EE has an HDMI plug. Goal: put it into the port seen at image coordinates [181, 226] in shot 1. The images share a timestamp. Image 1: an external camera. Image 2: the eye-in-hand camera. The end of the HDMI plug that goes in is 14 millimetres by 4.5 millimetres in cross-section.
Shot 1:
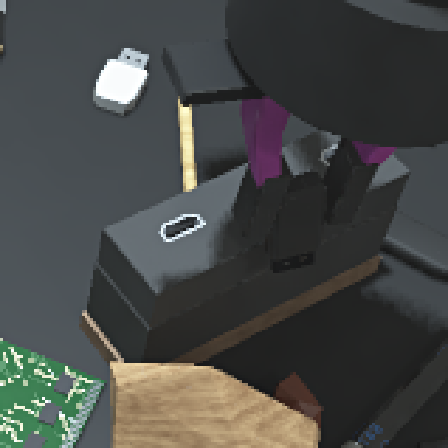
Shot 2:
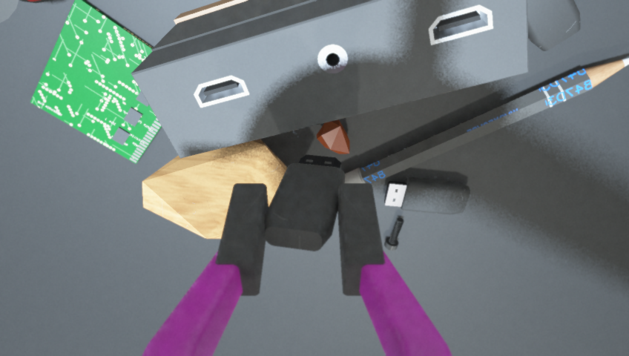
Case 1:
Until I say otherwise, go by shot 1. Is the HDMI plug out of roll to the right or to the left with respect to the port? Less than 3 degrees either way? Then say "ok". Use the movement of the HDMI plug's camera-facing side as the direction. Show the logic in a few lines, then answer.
Across its tip, its midline runs from [272, 269] to [310, 259]
Matched to the port, that would run from [275, 273] to [307, 255]
So it's rolled about 17° to the left
Final answer: Left

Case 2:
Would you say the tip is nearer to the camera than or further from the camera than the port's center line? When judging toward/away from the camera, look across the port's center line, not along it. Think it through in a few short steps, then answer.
Shot 1: tip at [291, 264], port at [181, 226]
Shot 2: tip at [320, 161], port at [219, 90]
Let g be the gap along the axis, d the offset away from shot 1's camera, and s the offset to the right in shot 1
s ≈ 39.8 mm
In shot 1 it looks -3.9 mm out along the axis: 0.65 g + 0.76 d - 0.05 s = -3.9
In shot 2 it looks 4.6 mm out along the axis: 0.48 g - 0.88 d + 0.02 s = 4.6
Solving: g = 1.3 mm, d = -3.6 mm
Final answer: Nearer

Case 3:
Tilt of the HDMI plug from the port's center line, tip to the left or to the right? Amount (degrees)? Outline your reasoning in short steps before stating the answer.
Tip at [291, 264]
30 mm back along its center line: [296, 205]
If it were straight, that would be at [311, 207]
The difference has a component of 14.8 px to the left
At about 3.12 px/mm, that's 14.8 / 3.12 = 4.7 mm
Its back end leans asin(4.7 / 30) = 9° that way, so its tip points to the right
Final answer: Right, 9 degrees

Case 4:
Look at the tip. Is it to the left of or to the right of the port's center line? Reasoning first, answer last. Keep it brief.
Tip at [291, 264], port at [181, 226]
Gap along the axis ≈ 1.1 mm
Pushed straight in, it lands at [290, 266]
Its miss has a component of 116.5 px to the right
Scale that way ≈ 2.93 px/mm
Offset = 116.5 / 2.93 = 39.8 mm
Final answer: Right
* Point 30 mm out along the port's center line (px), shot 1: [194, 168]
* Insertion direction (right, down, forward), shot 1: [-0.08, 0.62, 0.78]
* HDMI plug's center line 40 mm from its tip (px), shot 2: [294, 236]
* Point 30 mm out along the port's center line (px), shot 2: [193, 141]
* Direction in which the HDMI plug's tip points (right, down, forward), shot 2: [0.19, -0.52, 0.83]
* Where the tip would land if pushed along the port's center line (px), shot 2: [321, 159]
